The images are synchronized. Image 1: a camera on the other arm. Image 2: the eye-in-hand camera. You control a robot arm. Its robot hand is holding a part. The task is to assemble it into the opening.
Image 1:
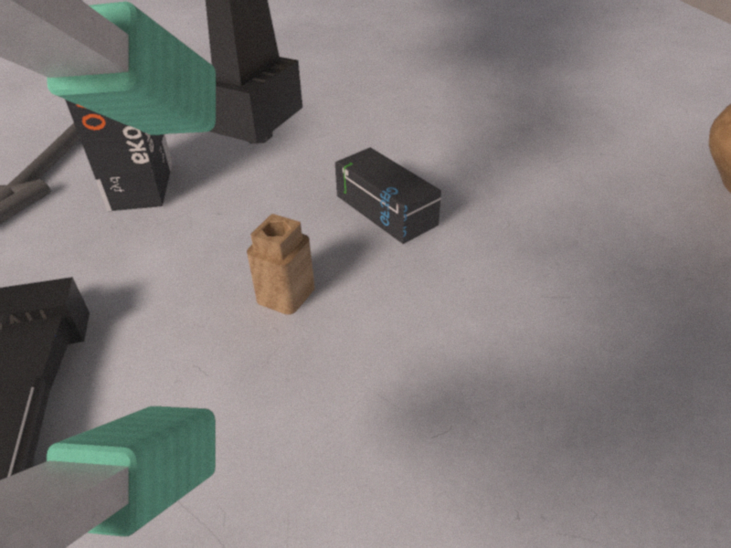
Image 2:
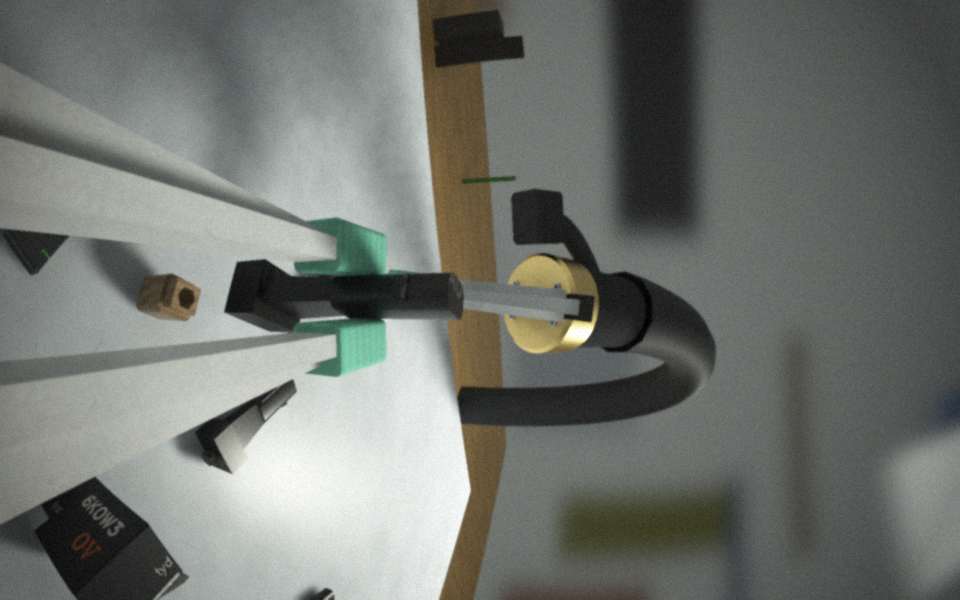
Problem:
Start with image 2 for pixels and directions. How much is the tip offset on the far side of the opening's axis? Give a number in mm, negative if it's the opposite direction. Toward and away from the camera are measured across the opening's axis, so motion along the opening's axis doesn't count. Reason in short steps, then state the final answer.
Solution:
Image 2: tip at (242, 298), opening at (186, 297)
Image 1: tip at (258, 137), opening at (275, 228)
Let g be the gap along the axis, d the offset away from image 2's camera, and s the offset downward in image 2
s ≈ 0.3 mm
In image 2 it looks 18.0 mm out along the axis: 0.55 g + 0.83 d = 18.0
In image 1 it looks 23.0 mm out along the axis: 0.81 g - 0.56 d + 0.2 s = 23.0
Solving: g = 29.7 mm, d = 2.0 mm
So: +2.0

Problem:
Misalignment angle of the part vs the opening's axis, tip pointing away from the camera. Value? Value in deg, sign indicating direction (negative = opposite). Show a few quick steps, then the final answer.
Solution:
Tip at (242, 298)
50 mm back along its center line: (384, 297)
If it were straight, that would be at (384, 298)
The difference has a component of 0.2 px further from the camera
At about 1.83 px/mm, that's 0.2 / 1.83 = 0.1 mm
Its tail end leans asin(0.1 / 50) = 0° that way
So: 0

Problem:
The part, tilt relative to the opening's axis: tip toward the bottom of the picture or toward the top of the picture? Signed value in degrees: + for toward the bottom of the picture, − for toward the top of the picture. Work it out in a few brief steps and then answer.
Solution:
Tip at (242, 298)
50 mm back along its center line: (384, 297)
If it were straight, that would be at (384, 298)
The difference has a component of 0.7 px toward the top of the picture
At about 4.18 px/mm, that's 0.7 / 4.18 = 0.2 mm
Its tail end leans asin(0.2 / 50) = 0° that way
So: 0
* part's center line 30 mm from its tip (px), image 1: (238, 12)
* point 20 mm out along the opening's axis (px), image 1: (266, 167)
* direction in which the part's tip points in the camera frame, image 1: [0.02, 0.75, 0.66]
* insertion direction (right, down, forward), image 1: [0.02, 0.75, 0.66]
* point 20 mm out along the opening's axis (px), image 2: (218, 297)
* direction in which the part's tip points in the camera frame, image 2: [-0.98, 0.00, 0.20]
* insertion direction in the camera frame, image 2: [-0.98, 0.00, 0.20]
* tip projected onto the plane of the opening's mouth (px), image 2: (190, 298)
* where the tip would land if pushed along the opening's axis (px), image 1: (273, 232)
